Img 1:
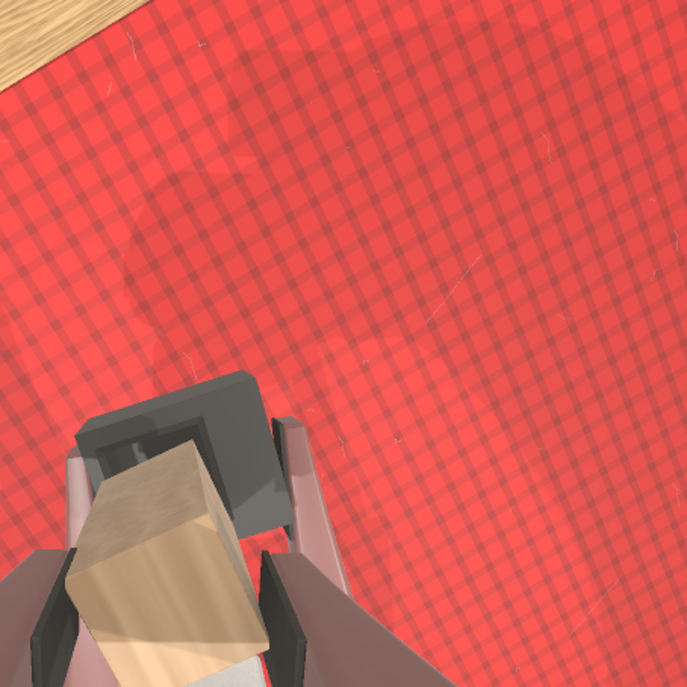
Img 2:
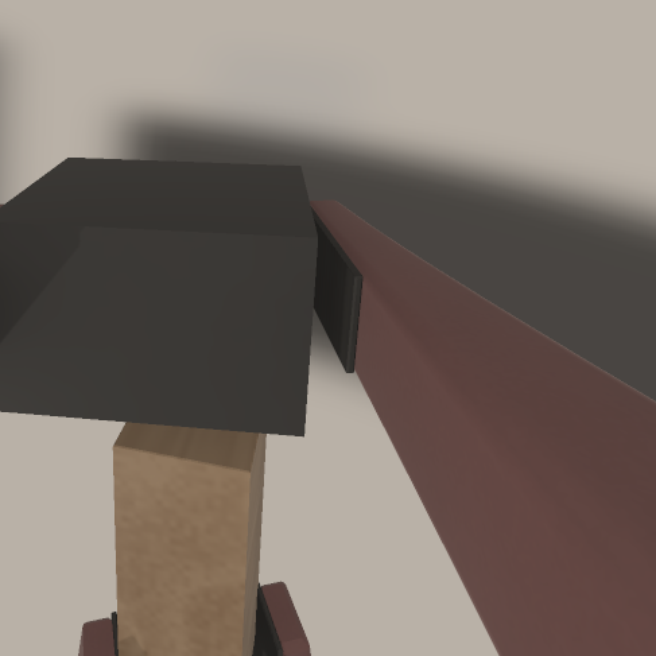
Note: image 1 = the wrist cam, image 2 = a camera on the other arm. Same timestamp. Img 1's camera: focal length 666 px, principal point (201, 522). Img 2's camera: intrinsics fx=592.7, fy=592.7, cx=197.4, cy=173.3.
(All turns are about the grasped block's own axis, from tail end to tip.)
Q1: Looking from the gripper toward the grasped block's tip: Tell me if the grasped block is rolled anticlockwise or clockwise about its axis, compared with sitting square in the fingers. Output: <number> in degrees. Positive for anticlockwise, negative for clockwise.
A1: 27
